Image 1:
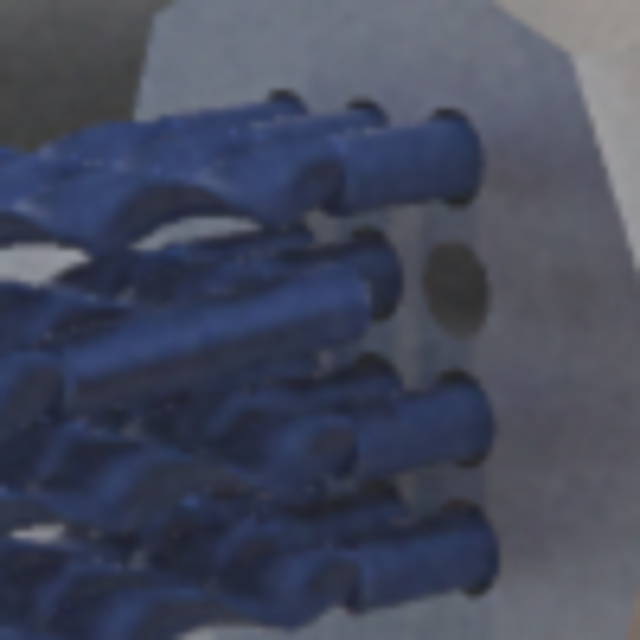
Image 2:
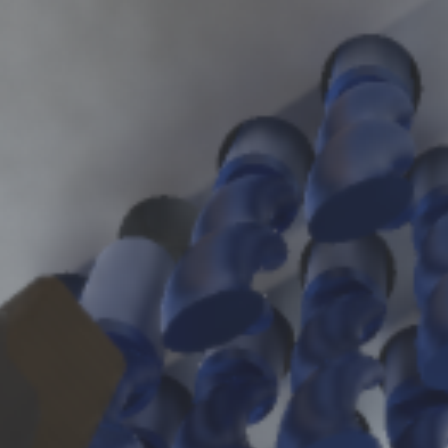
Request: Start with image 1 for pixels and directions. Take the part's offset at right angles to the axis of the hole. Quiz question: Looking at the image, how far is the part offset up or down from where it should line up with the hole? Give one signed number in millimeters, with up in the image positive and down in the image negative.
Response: +1 mm
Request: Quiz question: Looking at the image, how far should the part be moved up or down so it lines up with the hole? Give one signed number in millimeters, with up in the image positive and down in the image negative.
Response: -1 mm
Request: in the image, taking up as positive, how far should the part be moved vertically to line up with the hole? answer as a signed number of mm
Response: -1 mm
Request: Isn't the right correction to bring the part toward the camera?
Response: No
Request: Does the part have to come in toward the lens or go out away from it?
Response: out
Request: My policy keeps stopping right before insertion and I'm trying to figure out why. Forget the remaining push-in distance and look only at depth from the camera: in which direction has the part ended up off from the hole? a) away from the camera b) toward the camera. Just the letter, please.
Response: b
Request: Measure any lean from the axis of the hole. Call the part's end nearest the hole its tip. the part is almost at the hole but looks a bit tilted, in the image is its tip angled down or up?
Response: its tip is angled up.
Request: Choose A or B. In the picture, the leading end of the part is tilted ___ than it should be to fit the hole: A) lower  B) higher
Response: B
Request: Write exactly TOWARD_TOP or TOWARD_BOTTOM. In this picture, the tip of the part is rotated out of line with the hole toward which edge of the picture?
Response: TOWARD_TOP
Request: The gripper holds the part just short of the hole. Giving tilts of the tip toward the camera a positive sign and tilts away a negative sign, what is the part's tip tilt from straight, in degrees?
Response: +1.7°
